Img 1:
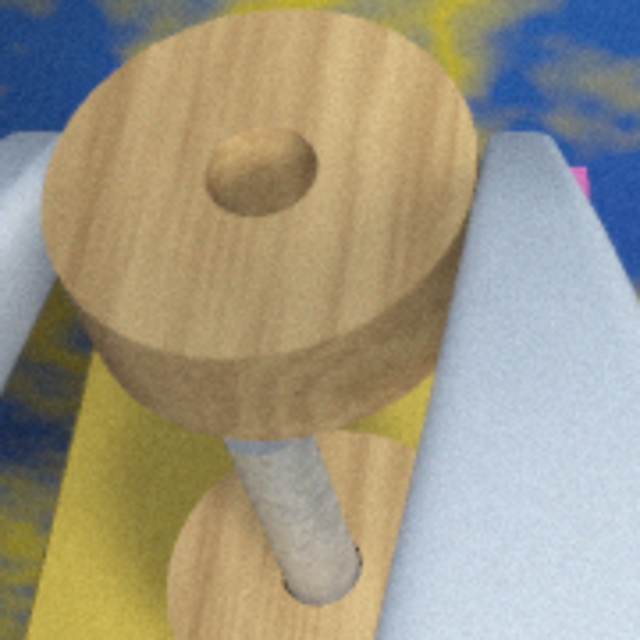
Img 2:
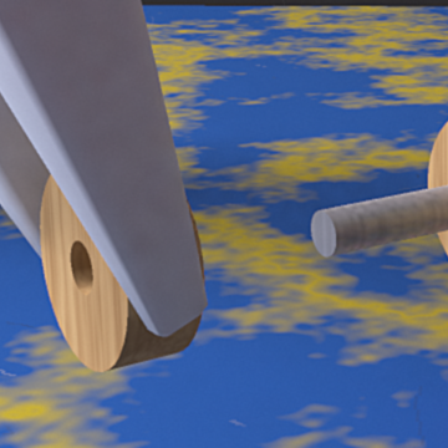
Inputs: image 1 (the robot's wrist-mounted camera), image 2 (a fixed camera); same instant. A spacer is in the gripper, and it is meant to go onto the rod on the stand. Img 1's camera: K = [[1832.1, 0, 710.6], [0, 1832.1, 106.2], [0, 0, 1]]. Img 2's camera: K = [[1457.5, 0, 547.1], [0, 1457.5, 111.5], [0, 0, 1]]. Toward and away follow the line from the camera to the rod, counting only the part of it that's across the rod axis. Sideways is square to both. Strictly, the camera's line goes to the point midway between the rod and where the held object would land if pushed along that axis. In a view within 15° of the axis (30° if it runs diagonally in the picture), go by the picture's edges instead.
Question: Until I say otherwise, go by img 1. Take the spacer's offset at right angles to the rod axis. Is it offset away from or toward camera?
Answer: Toward

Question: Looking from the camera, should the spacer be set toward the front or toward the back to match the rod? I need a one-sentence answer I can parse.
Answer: It should be set toward the back.

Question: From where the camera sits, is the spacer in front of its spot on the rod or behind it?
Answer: in front

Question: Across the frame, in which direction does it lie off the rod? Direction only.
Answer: right
